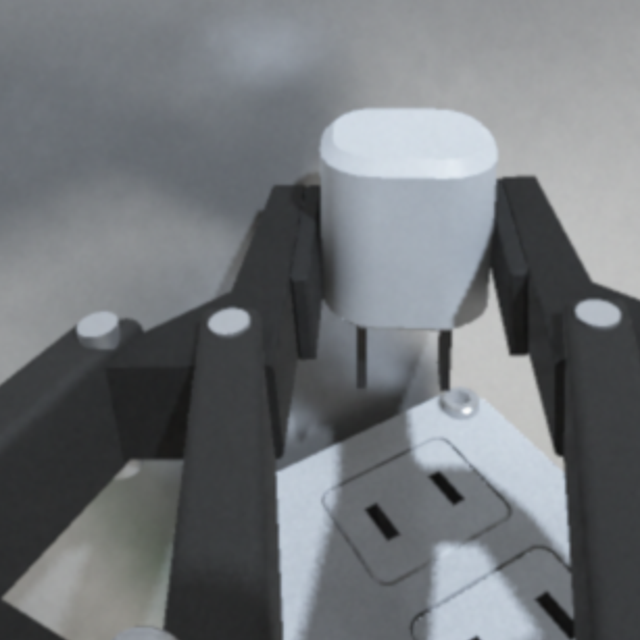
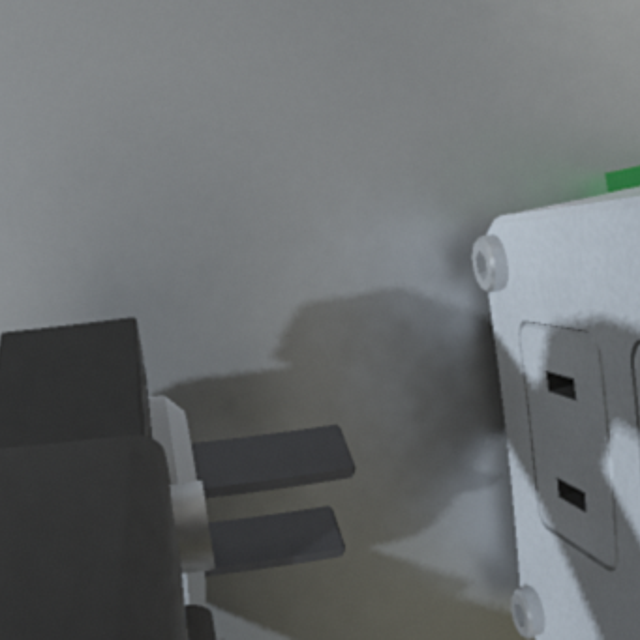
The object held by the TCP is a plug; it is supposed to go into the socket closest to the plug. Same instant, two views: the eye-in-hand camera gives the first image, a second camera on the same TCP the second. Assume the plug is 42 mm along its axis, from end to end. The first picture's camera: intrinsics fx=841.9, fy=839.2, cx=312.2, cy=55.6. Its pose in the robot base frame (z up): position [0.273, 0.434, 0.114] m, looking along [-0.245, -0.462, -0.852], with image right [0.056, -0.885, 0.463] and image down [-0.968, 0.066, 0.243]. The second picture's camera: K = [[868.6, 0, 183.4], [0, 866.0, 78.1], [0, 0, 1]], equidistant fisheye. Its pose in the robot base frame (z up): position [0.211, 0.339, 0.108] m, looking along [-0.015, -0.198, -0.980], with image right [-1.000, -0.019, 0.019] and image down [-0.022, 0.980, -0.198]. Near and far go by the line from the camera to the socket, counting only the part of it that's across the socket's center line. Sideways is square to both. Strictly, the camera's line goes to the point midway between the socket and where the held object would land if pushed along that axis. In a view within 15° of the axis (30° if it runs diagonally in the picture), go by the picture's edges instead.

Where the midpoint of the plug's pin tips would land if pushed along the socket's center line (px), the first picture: (410, 499)
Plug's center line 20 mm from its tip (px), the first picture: (404, 269)

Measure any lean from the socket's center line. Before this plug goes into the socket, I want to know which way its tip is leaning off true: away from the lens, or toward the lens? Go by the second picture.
Away from the lens

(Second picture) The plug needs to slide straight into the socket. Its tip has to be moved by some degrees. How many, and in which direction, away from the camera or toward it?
4 degrees, toward the camera.
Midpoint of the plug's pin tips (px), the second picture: (343, 492)

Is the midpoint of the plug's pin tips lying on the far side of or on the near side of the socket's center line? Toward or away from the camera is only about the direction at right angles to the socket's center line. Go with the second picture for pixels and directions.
Far side

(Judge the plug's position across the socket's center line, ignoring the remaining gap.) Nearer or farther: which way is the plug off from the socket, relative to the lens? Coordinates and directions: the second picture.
Farther
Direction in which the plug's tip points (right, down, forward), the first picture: [0.02, 0.94, 0.34]
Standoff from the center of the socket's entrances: 24.7 mm
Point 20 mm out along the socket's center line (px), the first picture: (408, 406)
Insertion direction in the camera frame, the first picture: [0.09, 0.94, 0.32]
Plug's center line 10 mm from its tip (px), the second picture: (247, 506)
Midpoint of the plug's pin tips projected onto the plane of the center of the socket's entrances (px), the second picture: (561, 439)
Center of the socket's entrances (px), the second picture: (566, 441)
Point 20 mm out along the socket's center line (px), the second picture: (389, 485)
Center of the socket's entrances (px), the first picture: (414, 504)
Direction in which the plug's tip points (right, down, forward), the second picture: [0.99, -0.08, 0.09]
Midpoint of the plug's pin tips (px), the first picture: (402, 377)

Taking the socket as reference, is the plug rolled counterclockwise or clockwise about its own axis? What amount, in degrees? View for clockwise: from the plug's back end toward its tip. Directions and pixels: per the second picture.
Clockwise, 32°

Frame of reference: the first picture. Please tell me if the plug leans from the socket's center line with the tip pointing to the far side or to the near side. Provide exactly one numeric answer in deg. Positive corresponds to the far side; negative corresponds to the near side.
1

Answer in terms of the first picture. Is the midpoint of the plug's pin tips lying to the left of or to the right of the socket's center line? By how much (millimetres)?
Left, 0.7 mm

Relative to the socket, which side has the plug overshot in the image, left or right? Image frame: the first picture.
Left
